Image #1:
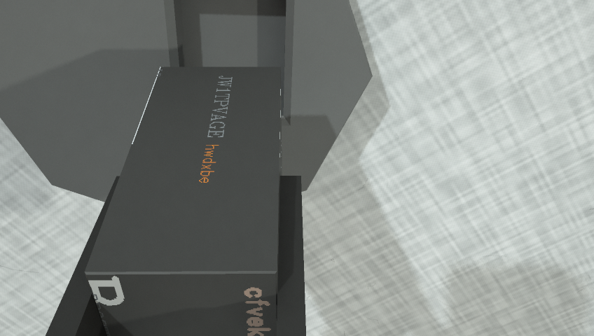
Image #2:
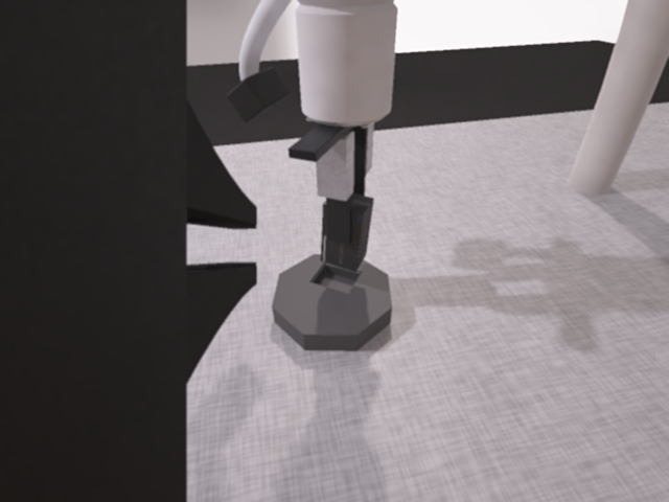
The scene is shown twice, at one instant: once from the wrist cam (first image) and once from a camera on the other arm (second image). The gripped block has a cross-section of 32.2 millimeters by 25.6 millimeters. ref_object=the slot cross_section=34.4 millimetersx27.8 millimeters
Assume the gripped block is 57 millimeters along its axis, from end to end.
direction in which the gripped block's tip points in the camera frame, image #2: [-0.05, 0.77, 0.63]
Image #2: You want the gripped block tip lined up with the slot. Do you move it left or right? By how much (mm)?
6.7 mm left
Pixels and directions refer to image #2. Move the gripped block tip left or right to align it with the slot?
left
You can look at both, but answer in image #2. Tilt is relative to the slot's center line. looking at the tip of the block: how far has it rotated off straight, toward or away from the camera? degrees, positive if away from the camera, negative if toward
+2°
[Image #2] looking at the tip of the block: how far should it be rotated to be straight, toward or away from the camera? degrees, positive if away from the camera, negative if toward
-2°
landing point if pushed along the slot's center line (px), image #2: (343, 278)
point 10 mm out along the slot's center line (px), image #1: (227, 75)
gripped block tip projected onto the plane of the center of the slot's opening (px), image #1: (234, 84)
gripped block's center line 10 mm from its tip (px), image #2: (344, 248)
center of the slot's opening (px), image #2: (336, 276)
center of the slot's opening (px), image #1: (231, 59)
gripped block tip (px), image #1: (226, 128)
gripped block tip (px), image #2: (343, 257)
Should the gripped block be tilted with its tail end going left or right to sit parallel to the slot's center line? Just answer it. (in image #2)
left
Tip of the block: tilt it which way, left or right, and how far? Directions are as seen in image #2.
4° to the right
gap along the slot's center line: 23.5 mm
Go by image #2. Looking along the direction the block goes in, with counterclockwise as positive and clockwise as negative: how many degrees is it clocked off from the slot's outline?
2°
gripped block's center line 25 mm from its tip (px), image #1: (215, 201)
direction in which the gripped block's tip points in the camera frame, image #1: [-0.01, -0.62, 0.78]
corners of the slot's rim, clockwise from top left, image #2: (325, 262), (359, 272), (348, 291), (312, 281)
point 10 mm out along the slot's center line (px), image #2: (336, 268)
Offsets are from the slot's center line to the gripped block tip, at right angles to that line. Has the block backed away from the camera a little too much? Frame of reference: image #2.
No
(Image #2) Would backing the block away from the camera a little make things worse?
No
